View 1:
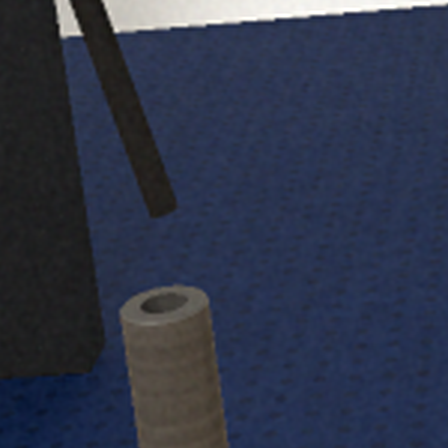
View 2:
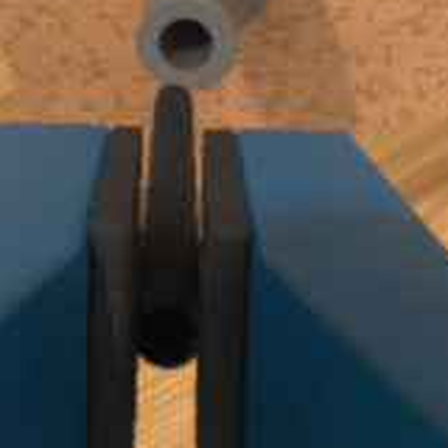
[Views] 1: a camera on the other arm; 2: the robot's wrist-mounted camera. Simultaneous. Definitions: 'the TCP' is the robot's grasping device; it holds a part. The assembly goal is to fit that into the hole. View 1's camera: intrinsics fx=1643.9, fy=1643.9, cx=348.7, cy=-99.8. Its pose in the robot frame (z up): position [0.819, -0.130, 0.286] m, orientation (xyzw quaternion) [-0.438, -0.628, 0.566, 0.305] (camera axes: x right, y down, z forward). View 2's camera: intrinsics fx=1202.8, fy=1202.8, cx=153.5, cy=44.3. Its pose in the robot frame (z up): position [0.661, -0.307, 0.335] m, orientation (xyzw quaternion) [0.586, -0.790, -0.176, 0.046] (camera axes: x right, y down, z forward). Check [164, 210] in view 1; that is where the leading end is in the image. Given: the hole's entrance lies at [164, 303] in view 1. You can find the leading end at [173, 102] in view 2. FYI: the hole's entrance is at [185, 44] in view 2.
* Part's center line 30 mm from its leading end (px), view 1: [100, 38]
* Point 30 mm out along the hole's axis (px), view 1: [138, 123]
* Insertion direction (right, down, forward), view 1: [0.11, 0.98, 0.17]
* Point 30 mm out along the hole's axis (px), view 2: [156, 131]
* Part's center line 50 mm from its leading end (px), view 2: [170, 229]
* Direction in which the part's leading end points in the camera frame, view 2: [0.02, -0.17, 0.99]
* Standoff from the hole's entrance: 14.7 mm
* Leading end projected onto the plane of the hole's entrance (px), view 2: [186, 62]
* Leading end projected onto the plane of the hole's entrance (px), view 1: [176, 297]

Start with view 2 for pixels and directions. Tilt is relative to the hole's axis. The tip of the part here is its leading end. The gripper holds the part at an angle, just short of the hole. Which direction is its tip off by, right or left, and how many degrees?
Left, 3 degrees

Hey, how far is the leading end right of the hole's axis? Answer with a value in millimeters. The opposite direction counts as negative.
0.8

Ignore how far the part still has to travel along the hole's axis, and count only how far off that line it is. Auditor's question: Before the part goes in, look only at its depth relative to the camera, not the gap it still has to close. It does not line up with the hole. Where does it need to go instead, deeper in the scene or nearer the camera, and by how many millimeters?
Nearer the camera, 2.5 mm

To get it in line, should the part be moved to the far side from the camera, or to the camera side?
To the camera side, 2.5 mm.

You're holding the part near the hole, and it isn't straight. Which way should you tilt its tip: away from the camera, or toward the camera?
toward

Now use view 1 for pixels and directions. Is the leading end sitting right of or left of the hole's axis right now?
Right
